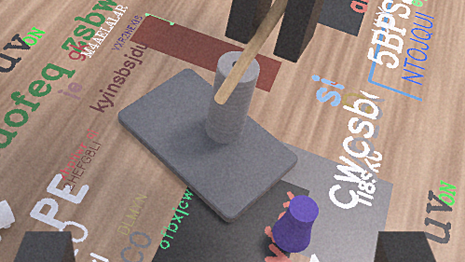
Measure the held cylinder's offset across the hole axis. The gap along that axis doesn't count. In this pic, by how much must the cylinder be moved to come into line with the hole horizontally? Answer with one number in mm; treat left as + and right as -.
-4 mm
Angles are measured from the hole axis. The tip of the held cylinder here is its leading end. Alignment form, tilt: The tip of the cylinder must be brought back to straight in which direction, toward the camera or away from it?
The tip must be brought back 9° away from the camera.
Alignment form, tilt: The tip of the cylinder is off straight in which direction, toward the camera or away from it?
The tip is off straight by 9° toward the camera.
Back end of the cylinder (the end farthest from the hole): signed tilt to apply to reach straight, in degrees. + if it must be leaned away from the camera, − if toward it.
-9°
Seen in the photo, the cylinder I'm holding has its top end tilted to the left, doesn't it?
No
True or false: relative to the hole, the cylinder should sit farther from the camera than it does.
True
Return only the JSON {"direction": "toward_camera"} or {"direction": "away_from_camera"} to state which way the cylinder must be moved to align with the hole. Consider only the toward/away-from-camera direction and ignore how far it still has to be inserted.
{"direction": "away_from_camera"}
